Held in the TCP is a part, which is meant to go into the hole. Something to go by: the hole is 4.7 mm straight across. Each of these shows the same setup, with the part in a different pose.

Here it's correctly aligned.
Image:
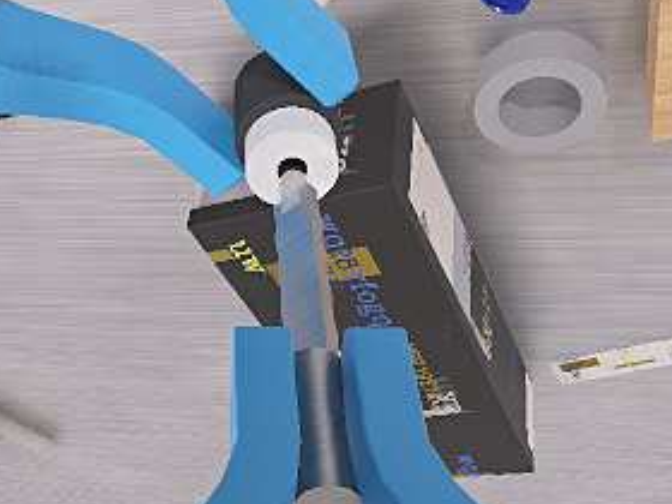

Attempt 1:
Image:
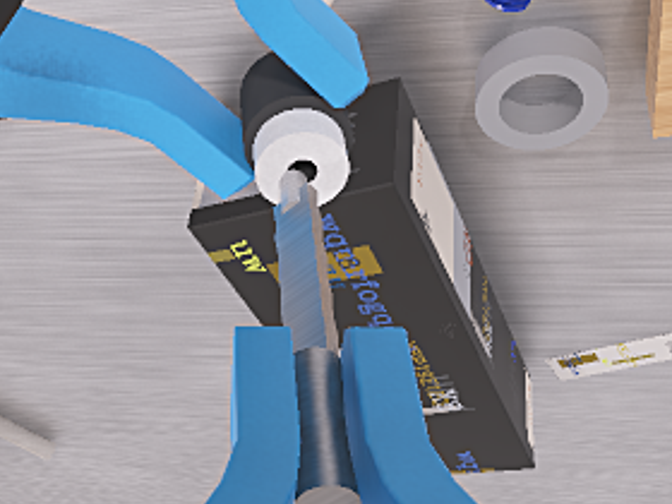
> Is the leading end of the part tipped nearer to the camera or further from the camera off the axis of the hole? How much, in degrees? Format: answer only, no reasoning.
Further, 0.4 deg
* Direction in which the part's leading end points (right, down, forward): [0.00, -0.69, 0.72]

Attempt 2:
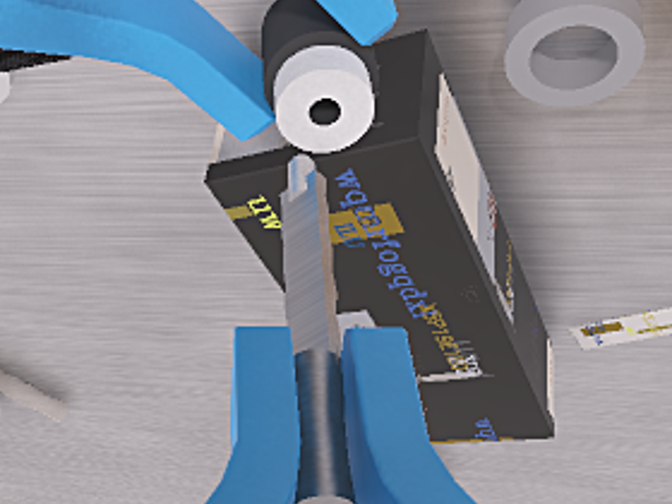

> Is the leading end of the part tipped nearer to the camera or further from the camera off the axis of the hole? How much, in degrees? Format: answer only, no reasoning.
Nearer, 2.1 deg
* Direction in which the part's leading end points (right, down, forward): [0.02, -0.74, 0.67]

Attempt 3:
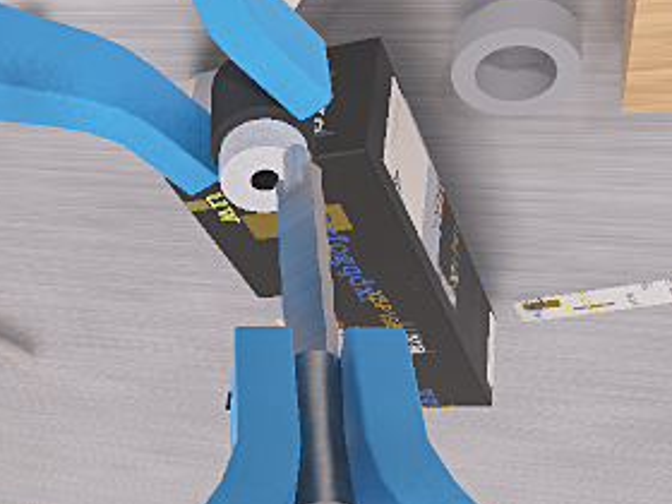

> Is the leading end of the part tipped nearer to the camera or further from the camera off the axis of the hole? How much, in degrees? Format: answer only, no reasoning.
0.0 deg
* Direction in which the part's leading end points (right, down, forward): [0.01, -0.78, 0.63]
